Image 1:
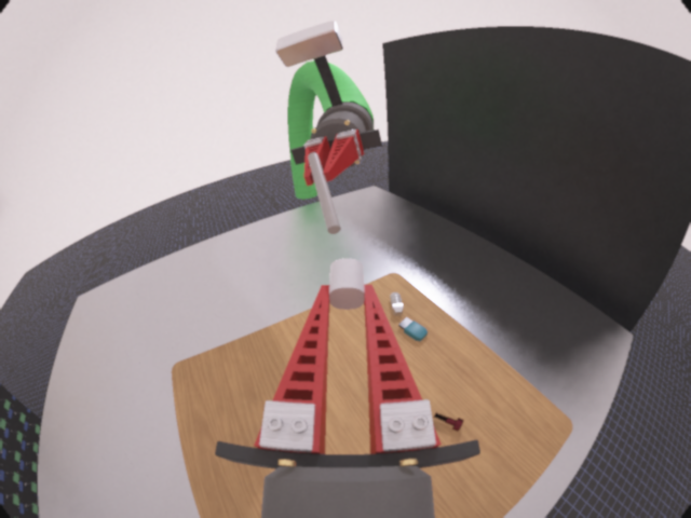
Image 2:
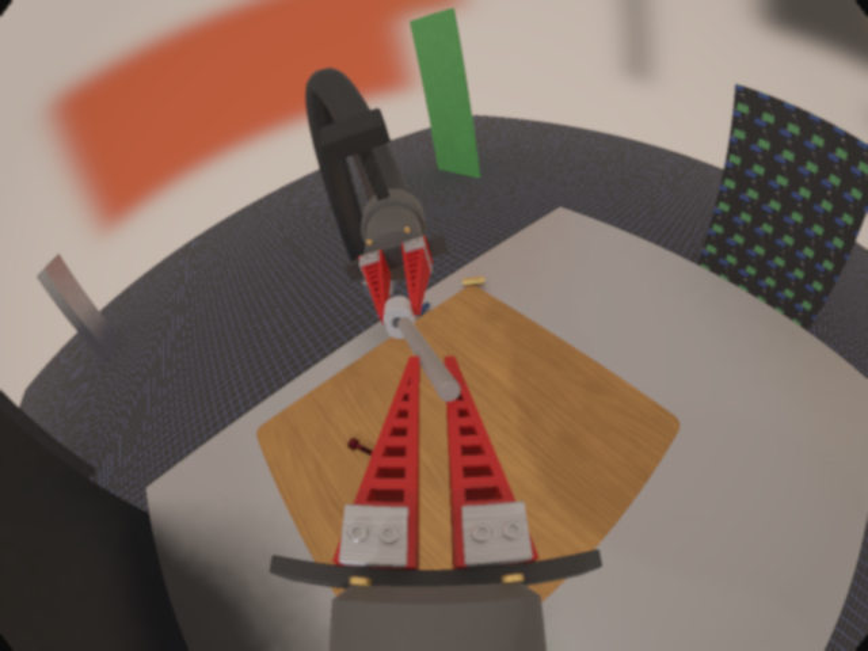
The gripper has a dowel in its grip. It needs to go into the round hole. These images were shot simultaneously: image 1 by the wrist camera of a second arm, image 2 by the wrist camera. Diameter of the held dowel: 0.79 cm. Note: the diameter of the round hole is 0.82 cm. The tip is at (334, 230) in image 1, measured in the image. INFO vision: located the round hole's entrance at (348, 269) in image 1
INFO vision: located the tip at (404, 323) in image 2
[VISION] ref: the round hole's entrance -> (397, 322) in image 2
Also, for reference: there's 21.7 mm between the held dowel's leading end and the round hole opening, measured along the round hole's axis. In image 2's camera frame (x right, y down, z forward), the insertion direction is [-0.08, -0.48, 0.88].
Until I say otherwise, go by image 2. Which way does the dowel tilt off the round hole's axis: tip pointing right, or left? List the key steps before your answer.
Tip at (404, 323)
50 mm back along its center line: (428, 360)
If it were straight, that would be at (404, 379)
The difference has a component of 23.1 px right
At about 2.37 px/mm, that's 23.1 / 2.37 = 9.7 mm
Its back end leans asin(9.7 / 50) = 11° that way, so its tip points left
Answer: Left
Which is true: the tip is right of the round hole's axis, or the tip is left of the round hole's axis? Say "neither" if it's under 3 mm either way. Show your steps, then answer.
Tip at (404, 323), round hole at (397, 322)
Gap along the axis ≈ 21.7 mm
Pushed straight in, it lands at (404, 307)
Its miss has a component of 6.6 px right
Scale that way ≈ 1.61 px/mm
Offset = 6.6 / 1.61 = 4.1 mm
Answer: Right
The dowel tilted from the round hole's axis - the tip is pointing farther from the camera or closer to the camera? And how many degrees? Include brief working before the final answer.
Tip at (404, 323)
50 mm back along its center line: (428, 360)
If it were straight, that would be at (404, 379)
The difference has a component of 16.7 px closer to the camera
At about 1.91 px/mm, that's 16.7 / 1.91 = 8.7 mm
Its back end leans asin(8.7 / 50) = 10° that way, so its tip points farther from the camera
Answer: Farther, 10 deg
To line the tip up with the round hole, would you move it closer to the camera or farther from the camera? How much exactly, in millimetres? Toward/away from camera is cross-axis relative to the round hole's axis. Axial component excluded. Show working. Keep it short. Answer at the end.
Image 2: tip at (404, 323), round hole at (397, 322)
Image 1: tip at (334, 230), round hole at (348, 269)
Let g be the gap along the axis, d the offset away from image 2's camera, and s the offset to the right in image 2
s ≈ 4.1 mm
In image 2 it looks 0.3 mm out along the axis: 0.47 g + 0.88 d - 0.02 s = 0.3
In image 1 it looks 22.8 mm out along the axis: 0.8 g - 0.57 d - 0.2 s = 22.8
Solving: g = 21.6 mm, d = -11.1 mm
Answer: Farther, 11.1 mm
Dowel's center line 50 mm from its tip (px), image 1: (319, 177)
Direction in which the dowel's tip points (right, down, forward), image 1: [0.24, 0.81, -0.54]
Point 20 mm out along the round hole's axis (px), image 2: (397, 339)
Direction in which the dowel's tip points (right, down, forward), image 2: [-0.28, -0.31, 0.91]
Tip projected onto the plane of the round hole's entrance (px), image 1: (333, 259)
